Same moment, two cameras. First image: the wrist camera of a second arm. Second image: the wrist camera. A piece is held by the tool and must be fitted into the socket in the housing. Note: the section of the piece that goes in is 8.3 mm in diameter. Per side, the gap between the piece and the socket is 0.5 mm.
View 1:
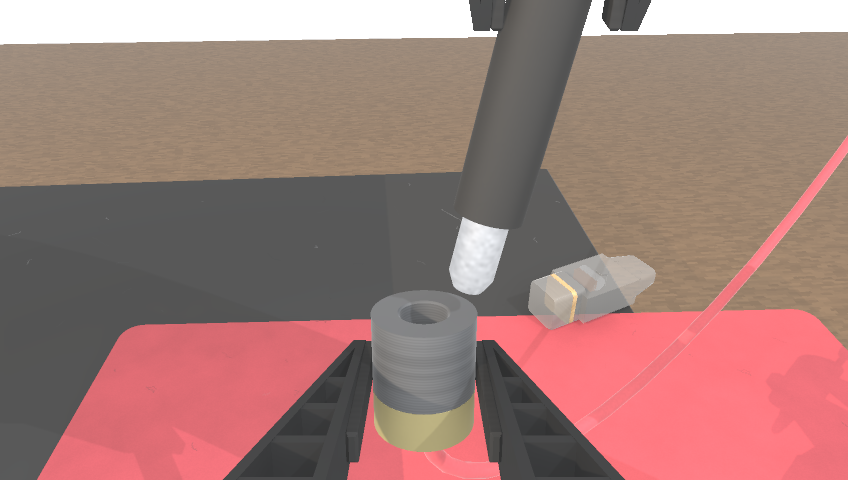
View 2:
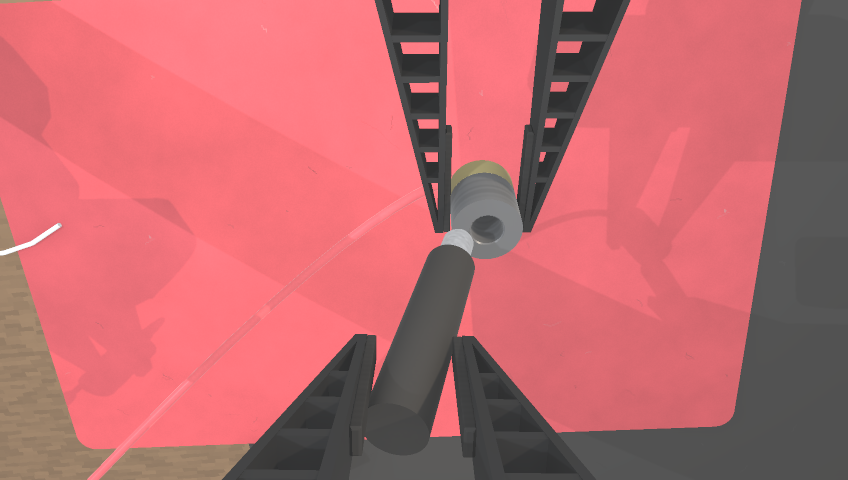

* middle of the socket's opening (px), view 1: [424, 311]
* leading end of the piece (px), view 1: [467, 286]
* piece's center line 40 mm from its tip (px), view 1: [529, 67]
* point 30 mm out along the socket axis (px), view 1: [424, 154]
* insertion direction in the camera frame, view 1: [0.00, 0.94, 0.33]
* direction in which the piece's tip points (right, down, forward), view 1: [-0.22, 0.89, 0.39]
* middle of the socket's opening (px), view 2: [487, 230]
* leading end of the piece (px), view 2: [459, 237]
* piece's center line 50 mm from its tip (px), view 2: [419, 357]
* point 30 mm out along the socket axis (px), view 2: [498, 298]
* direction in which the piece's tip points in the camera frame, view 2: [0.22, -0.49, 0.85]
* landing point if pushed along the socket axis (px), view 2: [458, 226]
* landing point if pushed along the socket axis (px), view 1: [466, 315]
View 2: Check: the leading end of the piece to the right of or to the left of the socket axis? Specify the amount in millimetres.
left, 7.8 mm
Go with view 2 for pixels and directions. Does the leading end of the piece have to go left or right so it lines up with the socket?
right
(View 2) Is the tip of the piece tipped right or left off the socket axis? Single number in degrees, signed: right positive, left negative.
11.7
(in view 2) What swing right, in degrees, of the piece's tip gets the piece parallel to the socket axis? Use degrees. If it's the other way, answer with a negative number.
-11.7
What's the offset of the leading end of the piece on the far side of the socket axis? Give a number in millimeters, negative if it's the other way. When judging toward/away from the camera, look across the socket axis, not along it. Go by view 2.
-2.4
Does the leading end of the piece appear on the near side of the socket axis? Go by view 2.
yes
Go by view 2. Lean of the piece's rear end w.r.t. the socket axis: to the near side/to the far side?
near side
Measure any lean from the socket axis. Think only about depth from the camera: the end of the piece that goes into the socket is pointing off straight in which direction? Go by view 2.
Away from the camera
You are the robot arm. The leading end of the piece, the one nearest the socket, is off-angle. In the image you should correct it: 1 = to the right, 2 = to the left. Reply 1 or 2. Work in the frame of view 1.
1
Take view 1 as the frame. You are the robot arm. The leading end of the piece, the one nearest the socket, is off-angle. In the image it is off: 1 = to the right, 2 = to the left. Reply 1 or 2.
2
